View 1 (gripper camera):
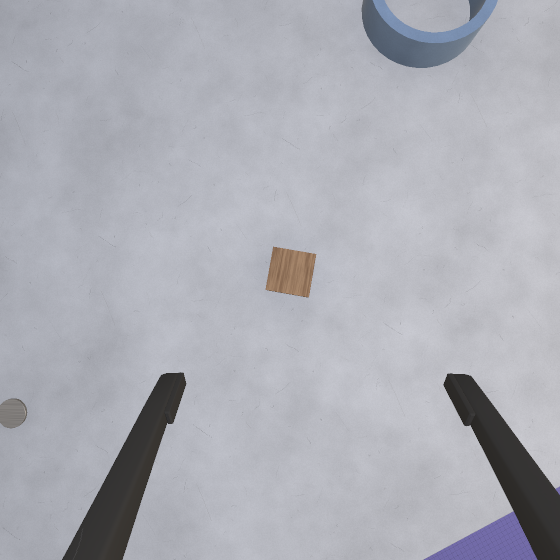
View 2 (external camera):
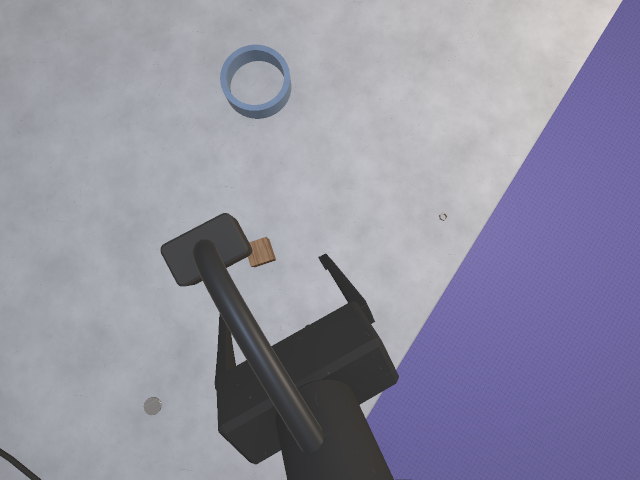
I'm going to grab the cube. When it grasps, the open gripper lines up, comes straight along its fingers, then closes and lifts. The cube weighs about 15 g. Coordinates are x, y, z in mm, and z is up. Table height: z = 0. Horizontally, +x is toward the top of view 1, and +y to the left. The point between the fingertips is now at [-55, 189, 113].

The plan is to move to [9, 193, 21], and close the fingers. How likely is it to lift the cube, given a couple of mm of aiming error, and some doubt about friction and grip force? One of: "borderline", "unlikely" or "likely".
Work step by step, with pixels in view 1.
Open fingertips: [223, 251] and [369, 250]
Their height above the table: 21 mm
Way in: clear.
The fingers overlap it by 13 mm from their tips.
Width at the pads: 30 mm
Once gripped, the pads press on it about 5° from head-on.
Weight: about 15 g
Center of mass: [290, 273]
The pads can hold that.
Answer: likely

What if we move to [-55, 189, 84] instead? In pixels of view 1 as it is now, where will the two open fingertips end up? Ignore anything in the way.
[204, 362] and [414, 362]

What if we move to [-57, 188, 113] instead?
[188, 383] and [448, 384]

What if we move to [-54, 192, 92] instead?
[193, 365] and [416, 365]
